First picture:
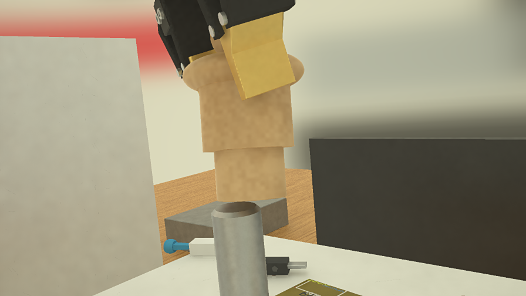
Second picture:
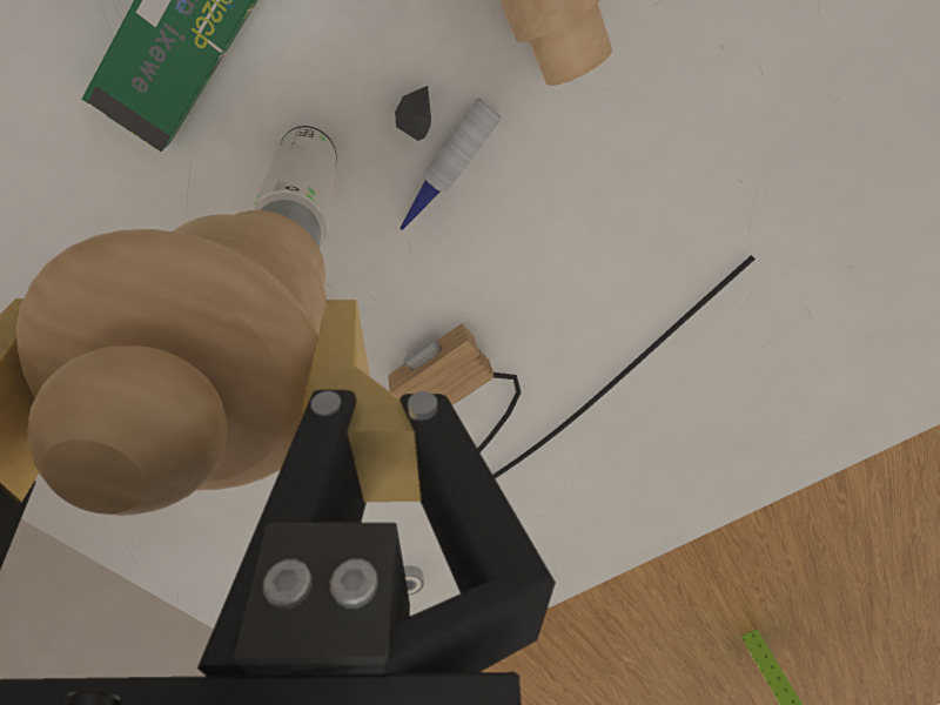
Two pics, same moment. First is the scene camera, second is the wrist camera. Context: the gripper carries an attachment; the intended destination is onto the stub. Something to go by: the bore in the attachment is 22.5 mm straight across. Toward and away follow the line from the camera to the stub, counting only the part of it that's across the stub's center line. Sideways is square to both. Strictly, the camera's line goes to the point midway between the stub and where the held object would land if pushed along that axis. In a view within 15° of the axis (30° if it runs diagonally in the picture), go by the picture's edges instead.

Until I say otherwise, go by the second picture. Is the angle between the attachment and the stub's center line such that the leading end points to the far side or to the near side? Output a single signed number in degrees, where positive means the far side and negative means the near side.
1

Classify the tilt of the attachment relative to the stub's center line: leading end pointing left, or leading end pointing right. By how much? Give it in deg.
9 degrees right

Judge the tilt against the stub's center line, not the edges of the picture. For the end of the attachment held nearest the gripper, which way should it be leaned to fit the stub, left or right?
right

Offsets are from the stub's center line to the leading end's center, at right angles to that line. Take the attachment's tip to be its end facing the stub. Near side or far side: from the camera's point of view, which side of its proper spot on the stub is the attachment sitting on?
Near side

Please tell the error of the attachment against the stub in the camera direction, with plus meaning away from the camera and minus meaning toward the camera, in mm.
-7.4 mm

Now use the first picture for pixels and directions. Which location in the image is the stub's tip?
[235, 206]

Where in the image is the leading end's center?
[251, 198]

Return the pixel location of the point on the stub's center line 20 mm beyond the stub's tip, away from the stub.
[231, 162]

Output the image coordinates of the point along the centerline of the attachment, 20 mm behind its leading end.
[249, 154]

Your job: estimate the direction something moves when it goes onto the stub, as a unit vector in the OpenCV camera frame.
[0.09, 0.99, 0.13]

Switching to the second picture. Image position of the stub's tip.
[272, 288]

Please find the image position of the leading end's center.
[267, 266]

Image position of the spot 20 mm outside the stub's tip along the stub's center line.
[262, 323]

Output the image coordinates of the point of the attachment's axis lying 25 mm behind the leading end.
[236, 304]

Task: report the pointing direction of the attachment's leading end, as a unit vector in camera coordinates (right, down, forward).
[-0.02, -0.49, 0.87]

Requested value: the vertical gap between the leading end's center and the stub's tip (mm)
2.7

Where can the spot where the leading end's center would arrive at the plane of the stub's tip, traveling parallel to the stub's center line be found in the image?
[268, 262]

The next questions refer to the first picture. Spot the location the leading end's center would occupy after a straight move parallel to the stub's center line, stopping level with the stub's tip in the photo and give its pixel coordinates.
[252, 204]
